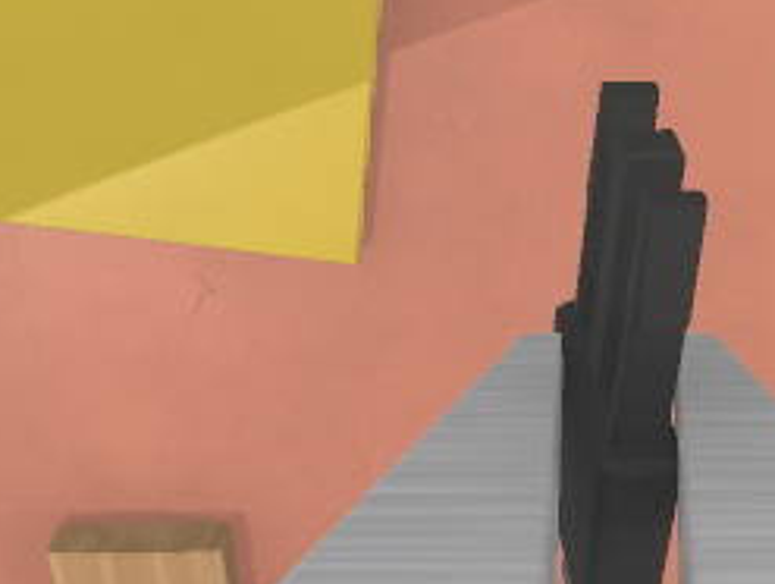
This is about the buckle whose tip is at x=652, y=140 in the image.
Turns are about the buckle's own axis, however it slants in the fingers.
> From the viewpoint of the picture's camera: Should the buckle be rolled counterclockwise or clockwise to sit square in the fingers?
clockwise

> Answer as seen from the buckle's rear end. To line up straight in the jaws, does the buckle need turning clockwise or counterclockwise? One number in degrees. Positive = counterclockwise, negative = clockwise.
12
